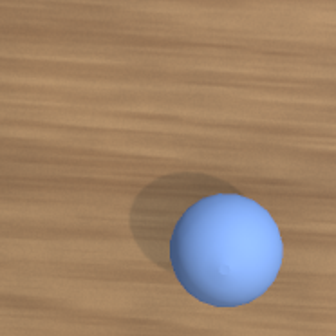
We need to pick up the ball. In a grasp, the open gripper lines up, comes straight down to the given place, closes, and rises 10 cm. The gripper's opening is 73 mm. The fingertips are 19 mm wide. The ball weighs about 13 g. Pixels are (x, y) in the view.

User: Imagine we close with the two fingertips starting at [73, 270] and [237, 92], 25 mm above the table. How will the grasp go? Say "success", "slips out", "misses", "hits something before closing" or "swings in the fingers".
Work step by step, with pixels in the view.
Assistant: Way in: clear.
Between the pads: nothing. They close 6 mm to the side of it.
Answer: misses
